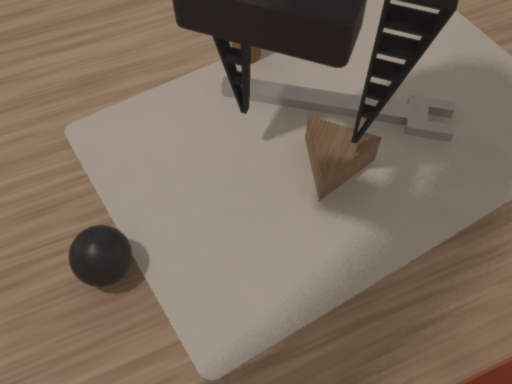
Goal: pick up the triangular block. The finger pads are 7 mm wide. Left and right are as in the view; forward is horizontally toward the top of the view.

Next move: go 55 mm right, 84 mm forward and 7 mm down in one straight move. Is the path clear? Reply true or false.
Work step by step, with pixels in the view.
Path of the gripper's tip: (299, 124) to (367, 44)
Height above the table: 39 mm to 33 mm
Nothing is in the way.
Answer: true
